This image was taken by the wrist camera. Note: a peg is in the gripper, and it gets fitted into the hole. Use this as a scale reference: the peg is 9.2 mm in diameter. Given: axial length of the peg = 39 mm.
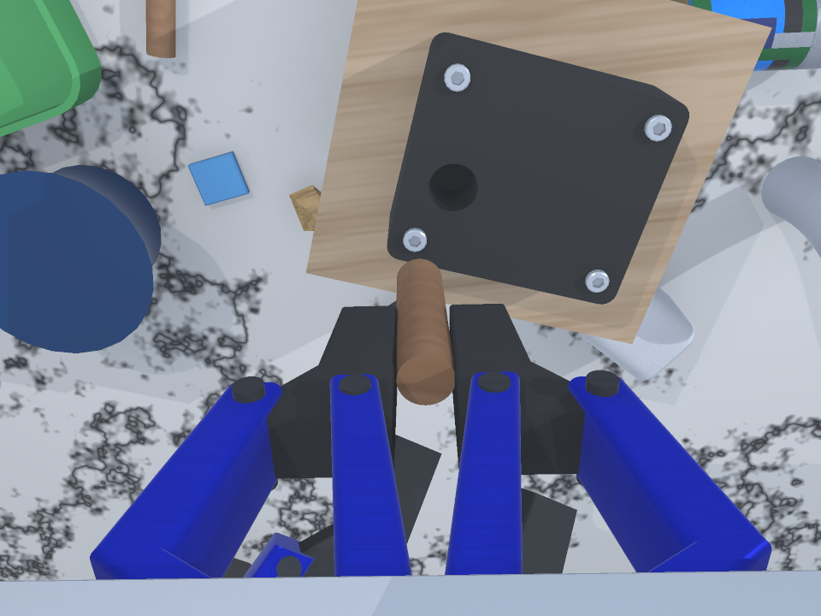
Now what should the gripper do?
Move the peg 8 mm to the right and 16 mm nearer to the camera. Then slide it straight in.
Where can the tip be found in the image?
(419, 279)
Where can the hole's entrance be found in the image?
(453, 187)
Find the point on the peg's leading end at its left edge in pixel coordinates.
(396, 281)
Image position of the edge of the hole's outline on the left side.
(428, 189)
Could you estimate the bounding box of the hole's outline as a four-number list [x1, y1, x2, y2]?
[428, 163, 477, 211]
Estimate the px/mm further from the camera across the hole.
4.7
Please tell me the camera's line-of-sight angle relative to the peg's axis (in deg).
23.9°
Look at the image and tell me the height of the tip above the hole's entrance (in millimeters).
9 mm
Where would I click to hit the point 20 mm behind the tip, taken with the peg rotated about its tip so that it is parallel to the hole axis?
(419, 327)
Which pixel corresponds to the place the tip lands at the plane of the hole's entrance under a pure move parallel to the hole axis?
(419, 261)
